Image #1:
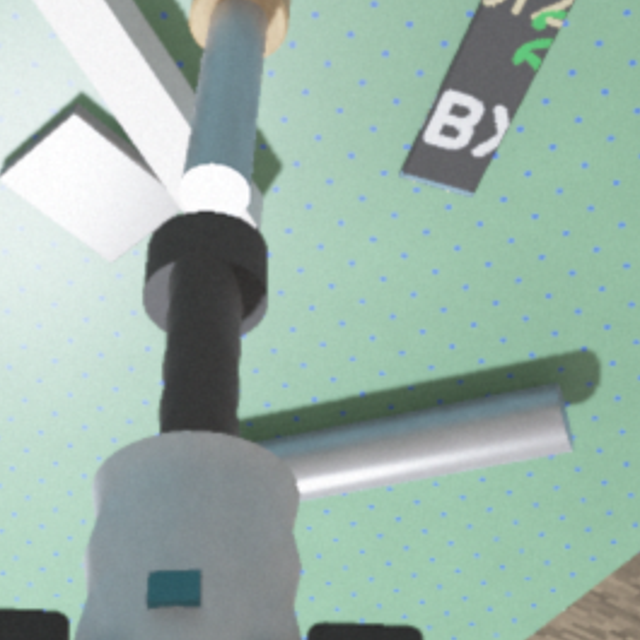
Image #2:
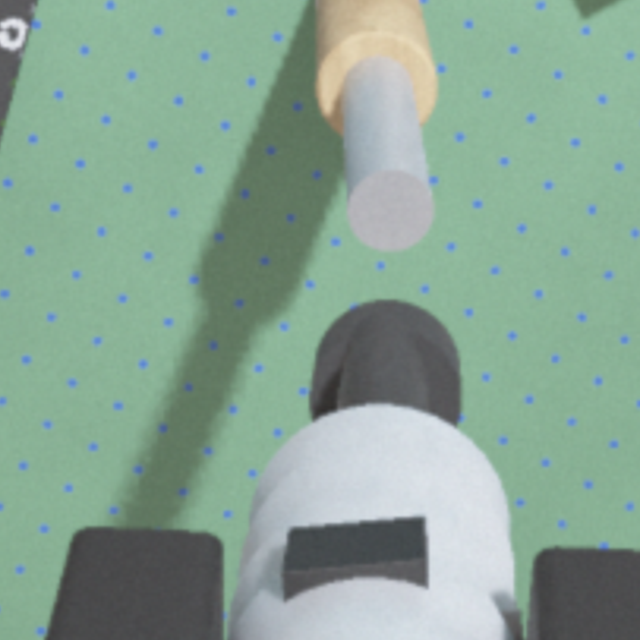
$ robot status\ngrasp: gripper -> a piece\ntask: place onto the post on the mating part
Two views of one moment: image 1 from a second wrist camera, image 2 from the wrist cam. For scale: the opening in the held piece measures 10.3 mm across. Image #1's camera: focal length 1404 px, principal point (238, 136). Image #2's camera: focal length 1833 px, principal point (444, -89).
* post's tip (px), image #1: (214, 193)
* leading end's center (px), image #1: (207, 251)
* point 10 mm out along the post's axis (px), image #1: (207, 240)
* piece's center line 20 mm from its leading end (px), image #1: (201, 381)
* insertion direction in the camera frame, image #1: [0.07, -0.59, 0.81]
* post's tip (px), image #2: (390, 210)
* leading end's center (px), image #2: (387, 368)
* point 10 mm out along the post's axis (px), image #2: (394, 245)
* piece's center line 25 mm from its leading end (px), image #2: (381, 477)
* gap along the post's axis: 21.8 mm
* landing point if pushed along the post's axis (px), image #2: (379, 281)
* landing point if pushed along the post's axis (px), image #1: (223, 144)

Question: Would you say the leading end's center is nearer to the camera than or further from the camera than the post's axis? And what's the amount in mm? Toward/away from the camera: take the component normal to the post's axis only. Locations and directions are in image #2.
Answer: 8.1 mm further

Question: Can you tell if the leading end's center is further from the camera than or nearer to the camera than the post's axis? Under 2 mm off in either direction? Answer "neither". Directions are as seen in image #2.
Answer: further

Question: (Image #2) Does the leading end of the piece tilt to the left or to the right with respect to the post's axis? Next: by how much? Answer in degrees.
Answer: 3° right

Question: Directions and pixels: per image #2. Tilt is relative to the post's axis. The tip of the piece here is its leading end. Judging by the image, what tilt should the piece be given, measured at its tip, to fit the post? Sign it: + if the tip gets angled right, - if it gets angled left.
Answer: -3°

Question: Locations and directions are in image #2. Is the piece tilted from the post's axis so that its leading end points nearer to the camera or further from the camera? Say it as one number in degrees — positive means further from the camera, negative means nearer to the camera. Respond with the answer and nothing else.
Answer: 5

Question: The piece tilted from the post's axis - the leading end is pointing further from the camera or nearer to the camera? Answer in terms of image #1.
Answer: nearer

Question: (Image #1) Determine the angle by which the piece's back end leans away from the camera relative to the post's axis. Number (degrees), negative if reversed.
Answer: 4
